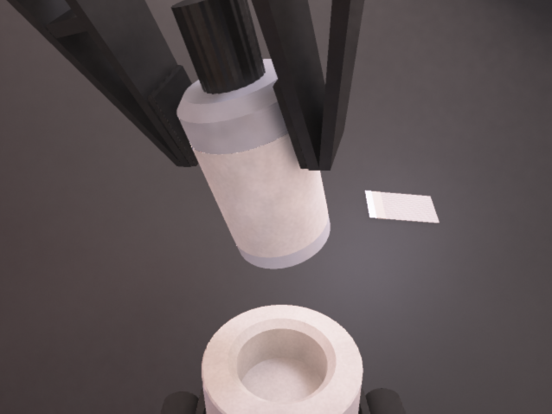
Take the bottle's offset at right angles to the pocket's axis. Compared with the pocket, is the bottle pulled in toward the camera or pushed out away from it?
Pushed out
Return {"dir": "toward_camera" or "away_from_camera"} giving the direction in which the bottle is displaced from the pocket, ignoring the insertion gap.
{"dir": "away_from_camera"}
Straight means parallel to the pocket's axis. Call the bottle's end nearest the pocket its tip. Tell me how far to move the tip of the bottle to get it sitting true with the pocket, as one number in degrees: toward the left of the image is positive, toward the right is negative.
13°
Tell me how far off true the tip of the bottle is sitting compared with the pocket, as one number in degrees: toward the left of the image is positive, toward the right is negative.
-13°
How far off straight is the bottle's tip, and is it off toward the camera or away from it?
17°, away from the camera
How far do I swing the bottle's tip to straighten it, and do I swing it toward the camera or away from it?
17°, toward the camera
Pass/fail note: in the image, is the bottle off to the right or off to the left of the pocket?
Off to the right
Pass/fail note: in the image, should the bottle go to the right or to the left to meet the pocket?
To the left
